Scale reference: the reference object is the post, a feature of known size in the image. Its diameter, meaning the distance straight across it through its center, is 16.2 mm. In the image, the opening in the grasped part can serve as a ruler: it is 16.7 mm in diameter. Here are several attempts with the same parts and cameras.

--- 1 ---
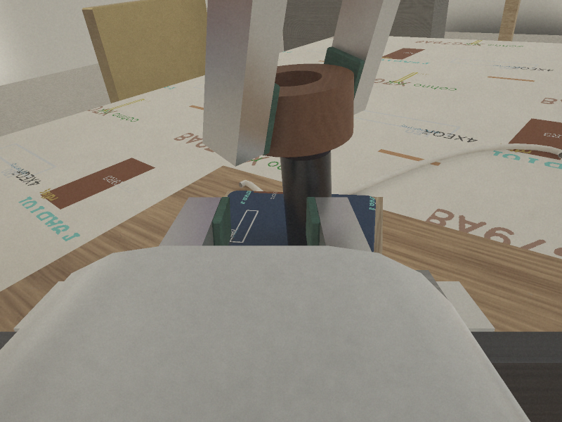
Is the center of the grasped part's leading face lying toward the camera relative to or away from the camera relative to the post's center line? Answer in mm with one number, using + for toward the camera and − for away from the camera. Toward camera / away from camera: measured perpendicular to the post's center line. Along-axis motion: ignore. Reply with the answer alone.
3
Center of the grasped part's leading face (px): (296, 133)
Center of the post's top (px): (305, 149)
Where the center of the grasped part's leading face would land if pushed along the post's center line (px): (297, 153)

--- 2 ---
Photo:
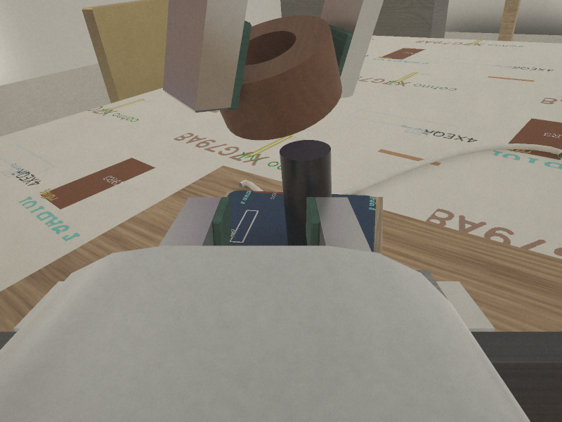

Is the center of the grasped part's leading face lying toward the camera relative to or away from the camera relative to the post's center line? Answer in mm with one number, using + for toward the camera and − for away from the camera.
5
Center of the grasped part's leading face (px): (282, 102)
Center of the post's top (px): (305, 149)
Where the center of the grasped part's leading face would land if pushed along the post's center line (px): (286, 158)

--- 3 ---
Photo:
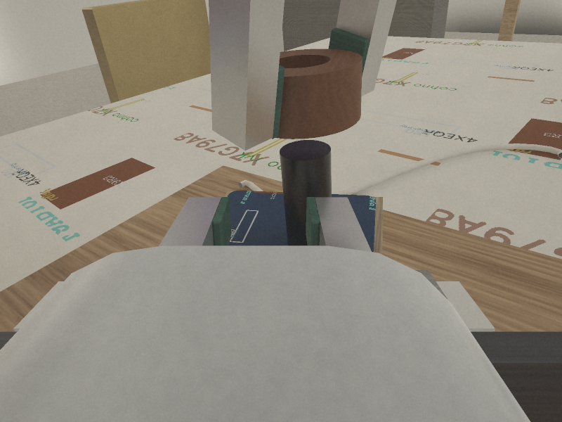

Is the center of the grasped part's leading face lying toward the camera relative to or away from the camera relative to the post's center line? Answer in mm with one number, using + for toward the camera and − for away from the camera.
0
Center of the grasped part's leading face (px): (303, 117)
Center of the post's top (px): (305, 149)
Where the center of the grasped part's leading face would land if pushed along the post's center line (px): (305, 149)

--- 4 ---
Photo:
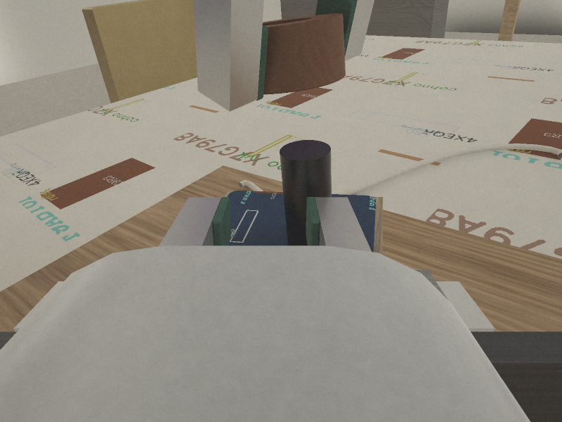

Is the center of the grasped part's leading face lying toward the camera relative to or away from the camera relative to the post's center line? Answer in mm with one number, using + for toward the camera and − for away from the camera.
-7
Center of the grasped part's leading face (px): (289, 81)
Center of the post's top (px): (305, 149)
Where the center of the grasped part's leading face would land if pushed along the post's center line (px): (293, 142)

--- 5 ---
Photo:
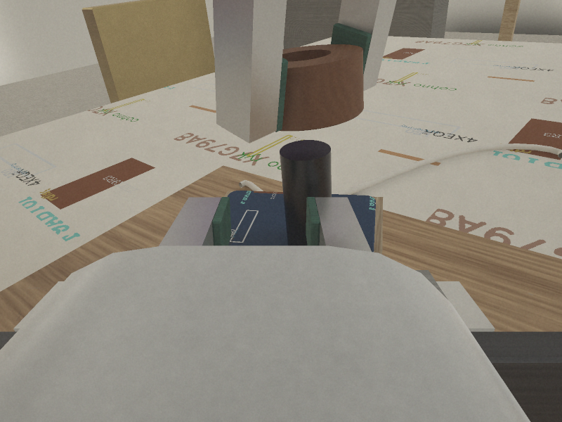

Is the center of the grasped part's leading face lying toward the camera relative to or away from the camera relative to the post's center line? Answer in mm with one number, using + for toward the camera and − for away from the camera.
-2
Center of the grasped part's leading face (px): (306, 112)
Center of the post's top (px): (305, 149)
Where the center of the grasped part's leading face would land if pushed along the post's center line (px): (308, 147)

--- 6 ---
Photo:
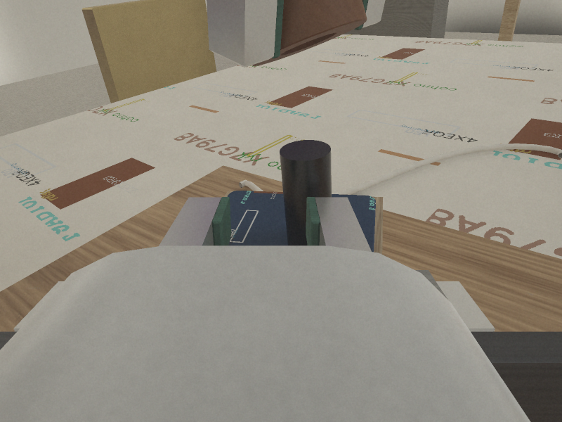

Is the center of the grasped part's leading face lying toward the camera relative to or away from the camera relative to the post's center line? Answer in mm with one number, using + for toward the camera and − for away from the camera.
-3
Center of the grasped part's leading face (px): (308, 44)
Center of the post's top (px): (305, 149)
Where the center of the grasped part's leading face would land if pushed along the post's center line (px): (312, 145)

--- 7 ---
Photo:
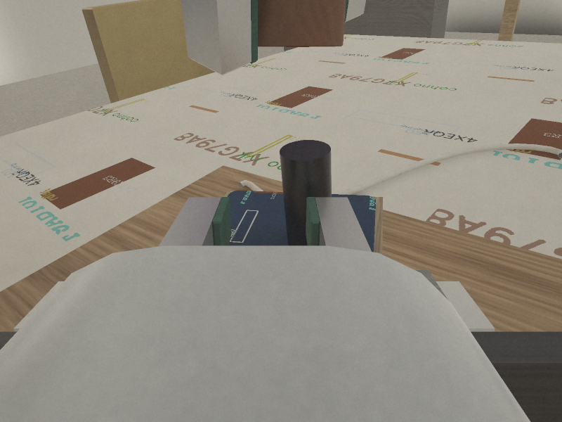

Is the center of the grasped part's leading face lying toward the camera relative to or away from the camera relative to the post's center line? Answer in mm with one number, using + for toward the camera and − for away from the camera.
-5
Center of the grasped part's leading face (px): (282, 45)
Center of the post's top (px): (305, 149)
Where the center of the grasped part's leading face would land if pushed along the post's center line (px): (290, 145)

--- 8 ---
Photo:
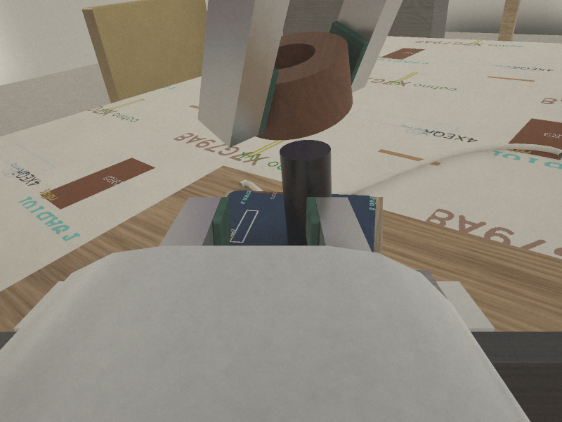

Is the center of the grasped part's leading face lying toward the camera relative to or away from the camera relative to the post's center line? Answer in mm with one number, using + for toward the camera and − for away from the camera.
-2
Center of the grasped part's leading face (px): (296, 109)
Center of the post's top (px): (305, 149)
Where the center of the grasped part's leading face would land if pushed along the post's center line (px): (298, 148)
